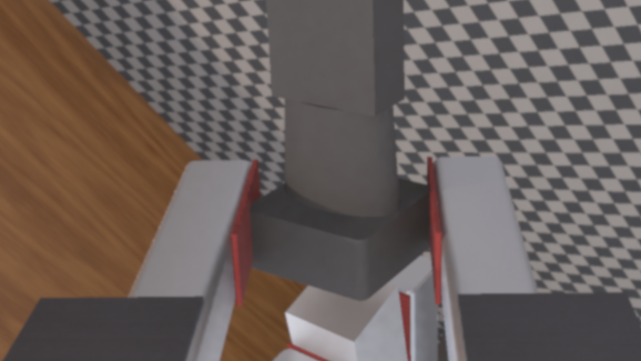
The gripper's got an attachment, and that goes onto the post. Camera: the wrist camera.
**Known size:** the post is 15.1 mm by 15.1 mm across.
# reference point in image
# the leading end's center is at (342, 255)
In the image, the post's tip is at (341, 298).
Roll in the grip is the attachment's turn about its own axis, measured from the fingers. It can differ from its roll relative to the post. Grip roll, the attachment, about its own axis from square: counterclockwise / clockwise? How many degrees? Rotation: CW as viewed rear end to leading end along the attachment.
31.5 degrees clockwise

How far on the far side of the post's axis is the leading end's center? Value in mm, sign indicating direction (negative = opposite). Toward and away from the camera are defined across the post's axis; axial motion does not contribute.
-0.4

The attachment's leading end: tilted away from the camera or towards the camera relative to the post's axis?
towards

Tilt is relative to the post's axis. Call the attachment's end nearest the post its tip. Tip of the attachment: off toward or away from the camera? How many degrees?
Toward, 16.5°

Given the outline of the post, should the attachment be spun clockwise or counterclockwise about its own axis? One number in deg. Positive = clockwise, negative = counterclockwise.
1.2

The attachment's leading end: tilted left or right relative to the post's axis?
left

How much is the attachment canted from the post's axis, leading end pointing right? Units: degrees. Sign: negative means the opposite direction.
-7.1
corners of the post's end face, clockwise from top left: (330, 259), (397, 285), (354, 342), (285, 312)
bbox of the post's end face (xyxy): [285, 259, 397, 342]
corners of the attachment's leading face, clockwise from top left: (245, 267), (324, 214), (436, 243), (364, 303)
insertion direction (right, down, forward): [0.12, 0.79, 0.61]
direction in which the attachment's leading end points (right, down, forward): [0.03, 0.94, 0.35]
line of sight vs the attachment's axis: 62.1 degrees
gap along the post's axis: 11.4 mm
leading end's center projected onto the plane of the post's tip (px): (350, 298)
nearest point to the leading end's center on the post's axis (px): (334, 255)
